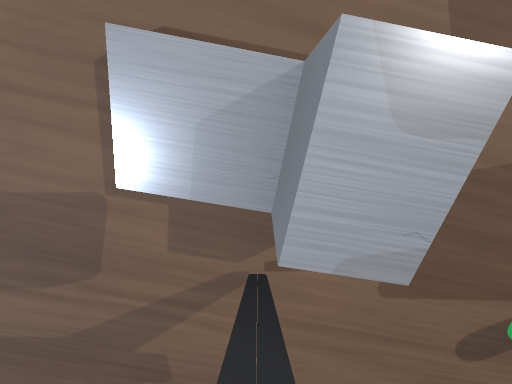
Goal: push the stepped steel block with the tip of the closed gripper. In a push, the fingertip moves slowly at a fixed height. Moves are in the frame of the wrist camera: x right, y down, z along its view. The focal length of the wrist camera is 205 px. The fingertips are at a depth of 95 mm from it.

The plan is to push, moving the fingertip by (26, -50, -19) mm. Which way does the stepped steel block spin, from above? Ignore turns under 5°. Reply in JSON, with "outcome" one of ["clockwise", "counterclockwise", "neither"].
{"outcome": "counterclockwise"}

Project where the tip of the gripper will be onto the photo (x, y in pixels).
(328, 165)

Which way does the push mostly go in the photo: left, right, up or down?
up

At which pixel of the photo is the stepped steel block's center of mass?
(290, 148)

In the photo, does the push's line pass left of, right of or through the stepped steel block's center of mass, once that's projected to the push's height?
Right of it
